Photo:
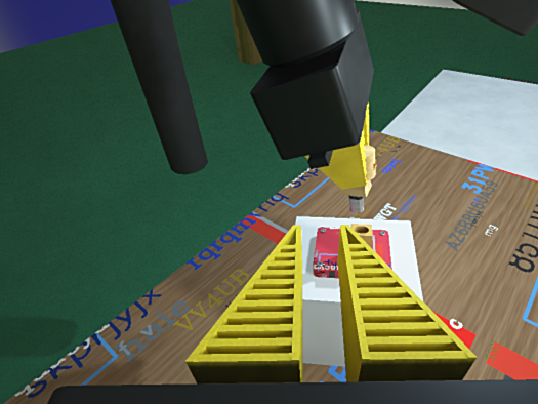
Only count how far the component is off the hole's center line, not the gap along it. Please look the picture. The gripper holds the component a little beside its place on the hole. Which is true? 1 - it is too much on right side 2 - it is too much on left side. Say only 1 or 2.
2

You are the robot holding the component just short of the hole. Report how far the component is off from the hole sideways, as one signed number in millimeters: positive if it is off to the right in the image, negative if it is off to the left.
-5 mm

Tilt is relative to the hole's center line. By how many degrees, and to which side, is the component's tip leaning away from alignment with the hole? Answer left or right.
5 degrees, right

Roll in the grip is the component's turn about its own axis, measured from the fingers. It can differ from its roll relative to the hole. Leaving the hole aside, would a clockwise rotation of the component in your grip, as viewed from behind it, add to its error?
Yes

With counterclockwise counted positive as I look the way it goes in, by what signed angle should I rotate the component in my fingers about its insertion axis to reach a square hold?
10°

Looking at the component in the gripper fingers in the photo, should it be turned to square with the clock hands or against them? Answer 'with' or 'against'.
against

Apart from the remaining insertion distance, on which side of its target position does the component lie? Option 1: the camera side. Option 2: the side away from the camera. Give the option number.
2

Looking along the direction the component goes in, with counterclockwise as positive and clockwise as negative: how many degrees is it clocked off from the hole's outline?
-16°
